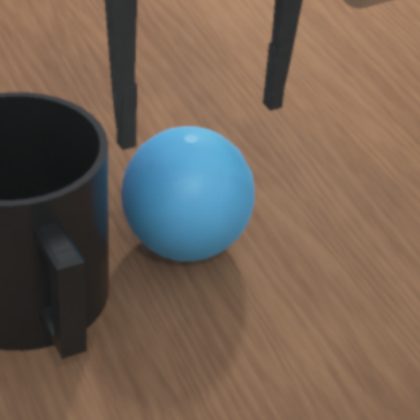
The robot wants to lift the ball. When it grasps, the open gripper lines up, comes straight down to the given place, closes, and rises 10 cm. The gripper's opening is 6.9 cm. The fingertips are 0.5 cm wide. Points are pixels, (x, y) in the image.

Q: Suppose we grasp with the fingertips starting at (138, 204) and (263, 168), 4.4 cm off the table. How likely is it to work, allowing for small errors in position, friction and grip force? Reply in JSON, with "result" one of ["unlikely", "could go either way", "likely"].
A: {"result": "could go either way"}
